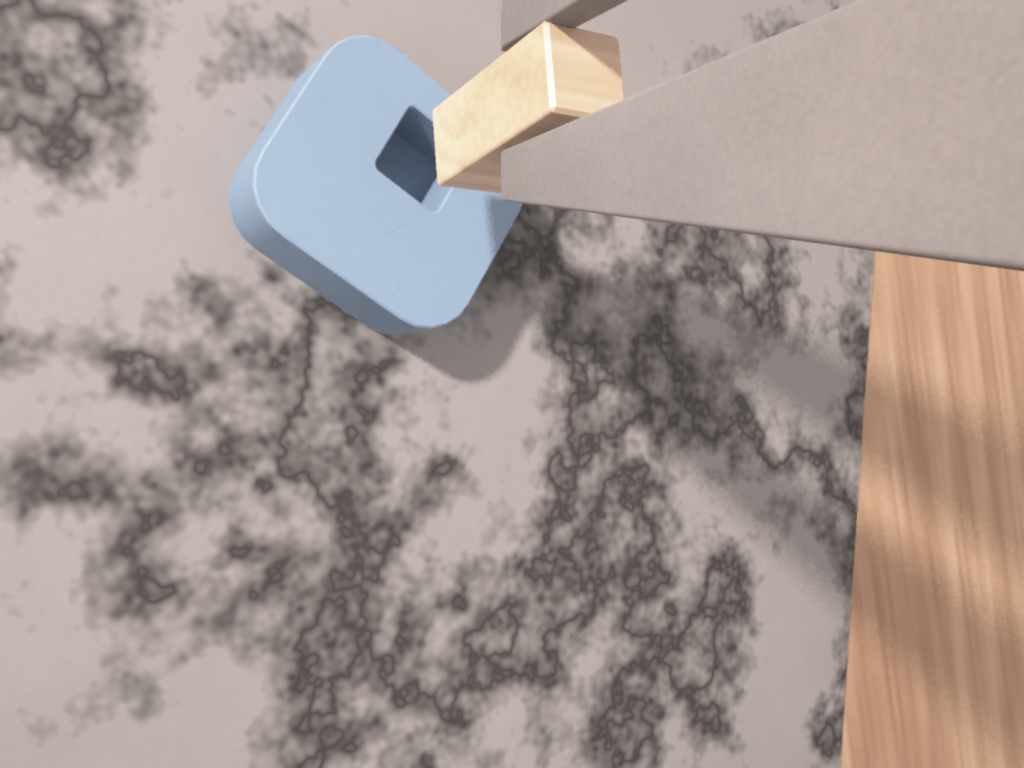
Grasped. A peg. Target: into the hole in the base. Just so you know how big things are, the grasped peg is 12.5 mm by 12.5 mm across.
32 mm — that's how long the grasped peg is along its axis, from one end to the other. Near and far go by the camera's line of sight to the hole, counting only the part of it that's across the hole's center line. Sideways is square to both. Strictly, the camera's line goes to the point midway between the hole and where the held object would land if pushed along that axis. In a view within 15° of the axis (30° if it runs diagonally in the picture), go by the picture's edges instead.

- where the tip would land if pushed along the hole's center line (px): (424, 174)
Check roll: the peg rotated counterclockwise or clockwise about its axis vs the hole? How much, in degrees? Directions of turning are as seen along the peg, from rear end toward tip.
counterclockwise, 32 deg
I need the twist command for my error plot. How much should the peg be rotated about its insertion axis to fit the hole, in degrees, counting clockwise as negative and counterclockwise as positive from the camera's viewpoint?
-32°
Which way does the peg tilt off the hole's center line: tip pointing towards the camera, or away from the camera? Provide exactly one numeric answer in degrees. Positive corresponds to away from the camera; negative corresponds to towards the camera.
-5
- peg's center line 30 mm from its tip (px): (579, 77)
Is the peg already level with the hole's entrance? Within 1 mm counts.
no
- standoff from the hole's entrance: 15.9 mm
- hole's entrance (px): (424, 159)
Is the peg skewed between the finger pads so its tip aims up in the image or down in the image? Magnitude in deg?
down, 8 deg
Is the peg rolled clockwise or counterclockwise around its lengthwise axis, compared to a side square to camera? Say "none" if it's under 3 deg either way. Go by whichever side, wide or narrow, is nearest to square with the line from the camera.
clockwise
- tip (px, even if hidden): (468, 152)
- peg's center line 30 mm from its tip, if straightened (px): (574, 100)
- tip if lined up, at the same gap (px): (467, 136)
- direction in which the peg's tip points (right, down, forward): [-0.53, 0.15, 0.84]
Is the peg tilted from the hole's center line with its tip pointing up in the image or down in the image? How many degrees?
down, 5 deg
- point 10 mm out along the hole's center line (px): (450, 145)
